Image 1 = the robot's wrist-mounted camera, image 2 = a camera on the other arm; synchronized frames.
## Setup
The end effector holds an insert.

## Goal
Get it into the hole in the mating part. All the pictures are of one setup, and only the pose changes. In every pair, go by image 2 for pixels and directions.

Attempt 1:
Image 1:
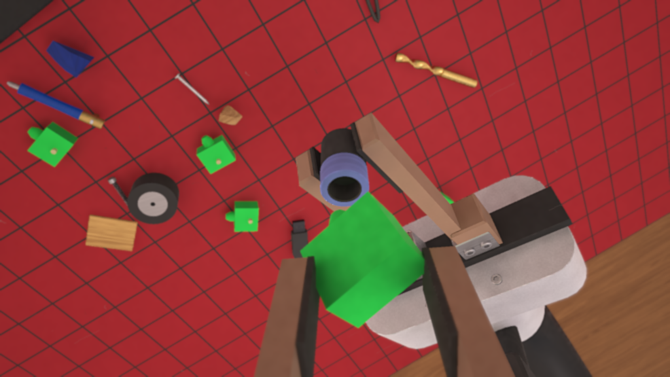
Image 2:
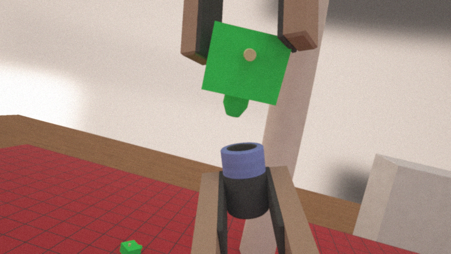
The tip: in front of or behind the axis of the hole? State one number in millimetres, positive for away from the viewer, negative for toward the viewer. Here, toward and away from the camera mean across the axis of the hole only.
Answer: 1
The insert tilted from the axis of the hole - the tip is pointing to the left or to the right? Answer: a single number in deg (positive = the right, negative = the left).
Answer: -19
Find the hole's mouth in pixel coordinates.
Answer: (241, 147)
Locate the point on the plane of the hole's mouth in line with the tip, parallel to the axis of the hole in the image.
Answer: (236, 147)

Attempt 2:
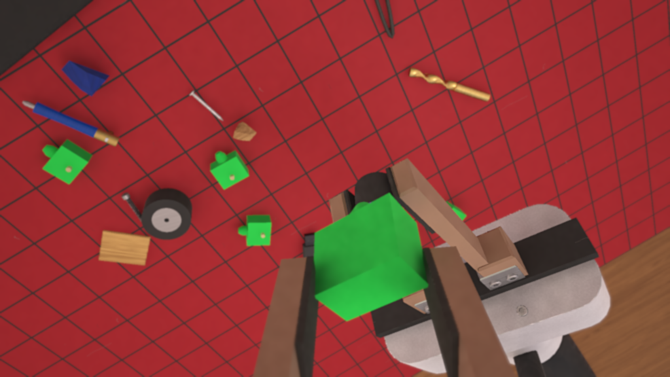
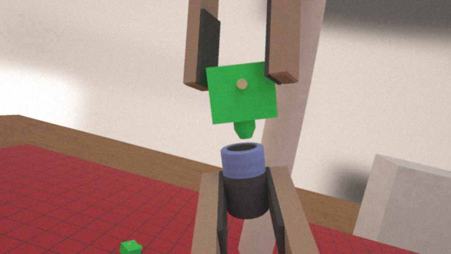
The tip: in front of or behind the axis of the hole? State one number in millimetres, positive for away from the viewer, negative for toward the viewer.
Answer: 14
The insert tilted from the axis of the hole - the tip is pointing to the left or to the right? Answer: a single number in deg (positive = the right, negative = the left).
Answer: 0
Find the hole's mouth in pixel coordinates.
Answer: (241, 147)
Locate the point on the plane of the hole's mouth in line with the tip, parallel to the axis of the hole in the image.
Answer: (245, 138)
